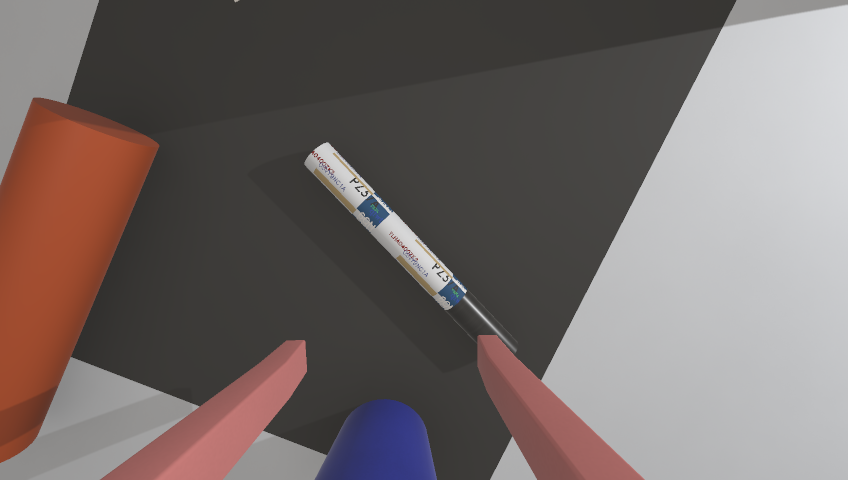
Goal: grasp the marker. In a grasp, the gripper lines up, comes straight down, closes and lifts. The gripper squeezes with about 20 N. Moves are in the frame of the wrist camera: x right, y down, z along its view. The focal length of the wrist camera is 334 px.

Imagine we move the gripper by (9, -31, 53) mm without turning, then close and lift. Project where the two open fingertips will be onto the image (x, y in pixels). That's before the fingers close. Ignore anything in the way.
(359, 259) and (477, 257)

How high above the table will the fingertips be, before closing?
6 mm

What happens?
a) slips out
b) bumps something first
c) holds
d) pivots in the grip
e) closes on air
c

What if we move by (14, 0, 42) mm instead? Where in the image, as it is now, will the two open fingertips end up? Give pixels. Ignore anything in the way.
(366, 325) and (493, 322)

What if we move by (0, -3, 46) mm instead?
(339, 317) and (462, 313)
